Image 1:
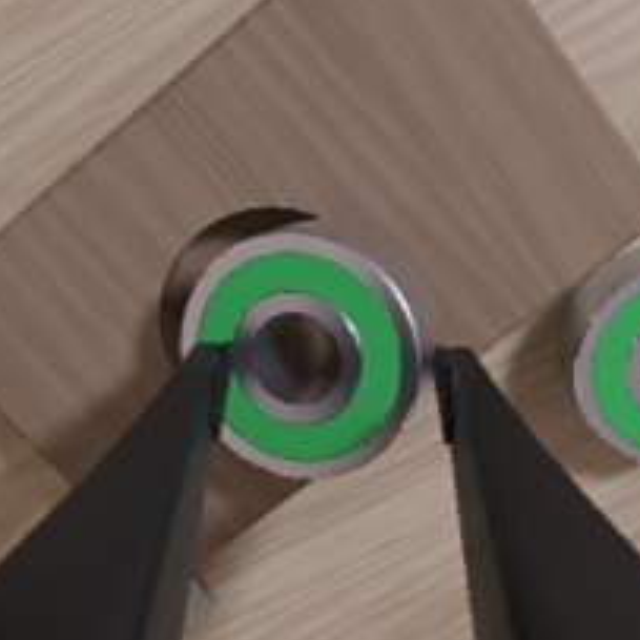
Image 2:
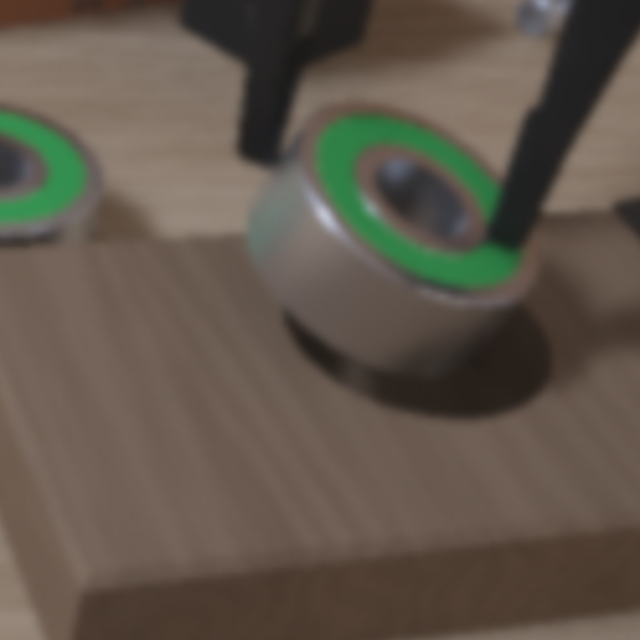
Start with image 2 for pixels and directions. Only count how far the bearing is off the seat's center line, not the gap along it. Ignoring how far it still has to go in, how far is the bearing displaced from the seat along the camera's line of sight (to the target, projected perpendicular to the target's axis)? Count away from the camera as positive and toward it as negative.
+1.3 mm
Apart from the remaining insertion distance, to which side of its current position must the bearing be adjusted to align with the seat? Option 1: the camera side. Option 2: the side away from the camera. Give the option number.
1
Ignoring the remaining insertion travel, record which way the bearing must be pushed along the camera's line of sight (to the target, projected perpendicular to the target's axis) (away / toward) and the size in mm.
Toward, 1.3 mm
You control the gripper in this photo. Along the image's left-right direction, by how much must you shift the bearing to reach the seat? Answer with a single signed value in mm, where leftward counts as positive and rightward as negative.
-7.7 mm
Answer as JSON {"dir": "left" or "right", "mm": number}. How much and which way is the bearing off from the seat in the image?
{"dir": "left", "mm": 7.7}
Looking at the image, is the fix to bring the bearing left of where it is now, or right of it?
The fix is to bring it right.
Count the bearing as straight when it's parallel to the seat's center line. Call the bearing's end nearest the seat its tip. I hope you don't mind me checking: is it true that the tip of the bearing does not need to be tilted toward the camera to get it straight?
No
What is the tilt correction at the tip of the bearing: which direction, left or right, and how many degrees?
Right, 17°
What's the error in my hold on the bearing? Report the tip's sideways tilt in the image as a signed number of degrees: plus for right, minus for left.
-17°
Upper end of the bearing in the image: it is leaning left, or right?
right
